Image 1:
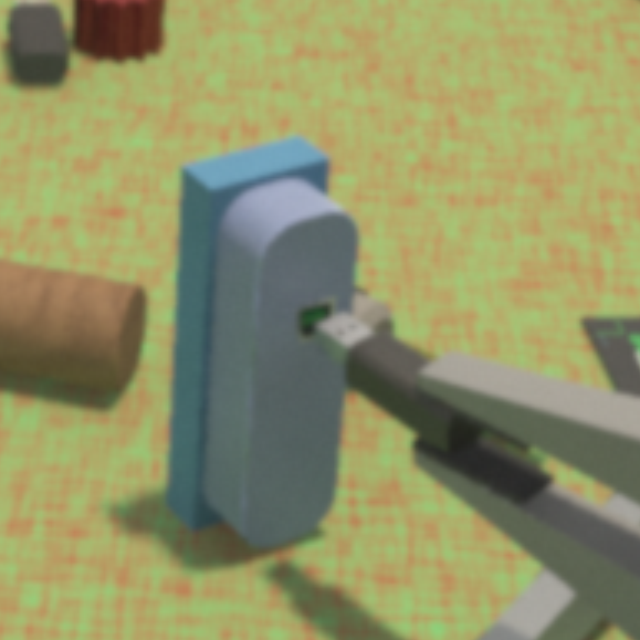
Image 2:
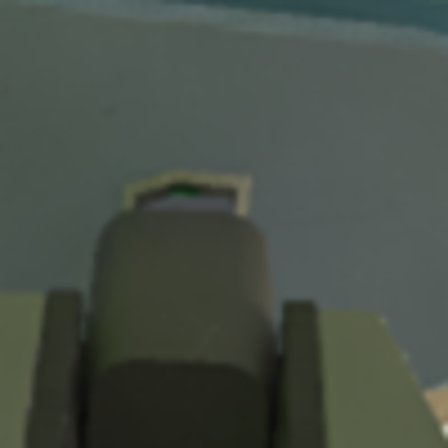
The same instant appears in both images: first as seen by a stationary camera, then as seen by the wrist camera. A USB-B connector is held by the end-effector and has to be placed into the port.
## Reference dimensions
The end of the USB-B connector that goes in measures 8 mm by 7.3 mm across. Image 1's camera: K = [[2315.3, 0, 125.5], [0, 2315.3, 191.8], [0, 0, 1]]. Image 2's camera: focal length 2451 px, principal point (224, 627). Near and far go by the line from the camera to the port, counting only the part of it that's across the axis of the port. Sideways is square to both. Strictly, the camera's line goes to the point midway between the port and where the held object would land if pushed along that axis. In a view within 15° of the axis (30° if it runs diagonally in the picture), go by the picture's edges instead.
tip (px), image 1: (328, 331)
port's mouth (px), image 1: (315, 320)
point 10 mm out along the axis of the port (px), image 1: (342, 342)
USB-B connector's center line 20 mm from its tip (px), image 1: (391, 375)
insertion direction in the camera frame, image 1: [-0.51, -0.43, 0.75]
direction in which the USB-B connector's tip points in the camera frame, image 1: [-0.59, -0.41, 0.70]
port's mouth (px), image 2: (181, 238)
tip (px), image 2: (182, 249)
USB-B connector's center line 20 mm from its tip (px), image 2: (179, 330)
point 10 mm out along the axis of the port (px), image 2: (182, 261)
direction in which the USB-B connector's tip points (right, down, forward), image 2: [-0.01, -0.40, 0.91]
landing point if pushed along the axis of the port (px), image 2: (181, 238)
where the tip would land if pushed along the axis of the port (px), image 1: (315, 320)
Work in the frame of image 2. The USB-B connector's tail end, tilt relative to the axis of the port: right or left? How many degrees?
1 degree left
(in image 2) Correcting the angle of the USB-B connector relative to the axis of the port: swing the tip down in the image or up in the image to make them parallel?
down
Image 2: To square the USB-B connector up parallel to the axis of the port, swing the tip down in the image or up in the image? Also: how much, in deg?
6 degrees down
